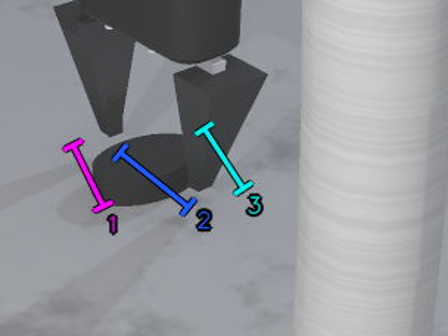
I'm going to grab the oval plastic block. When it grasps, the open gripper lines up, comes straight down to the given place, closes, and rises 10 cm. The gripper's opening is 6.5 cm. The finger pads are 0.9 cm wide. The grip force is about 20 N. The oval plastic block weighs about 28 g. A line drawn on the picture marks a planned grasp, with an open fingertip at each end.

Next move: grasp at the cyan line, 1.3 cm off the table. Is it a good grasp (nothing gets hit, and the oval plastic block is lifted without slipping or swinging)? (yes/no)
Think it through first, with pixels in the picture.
Open fingertips: [204, 128] and [243, 188]
Way in: clear.
Between the pads: nothing. They close 0.4 cm to the side of it.
Answer: no
